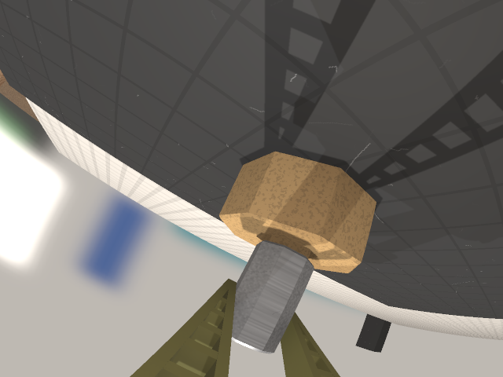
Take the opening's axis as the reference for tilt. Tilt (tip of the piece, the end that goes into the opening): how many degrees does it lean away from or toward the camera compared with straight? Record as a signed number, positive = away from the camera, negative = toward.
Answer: 3°
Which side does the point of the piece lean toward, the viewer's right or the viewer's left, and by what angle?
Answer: The viewer's right, 4°
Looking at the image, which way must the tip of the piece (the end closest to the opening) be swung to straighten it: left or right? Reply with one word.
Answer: left
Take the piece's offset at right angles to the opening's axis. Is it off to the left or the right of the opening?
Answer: right
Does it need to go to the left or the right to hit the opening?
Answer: left
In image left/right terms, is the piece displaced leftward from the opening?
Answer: No
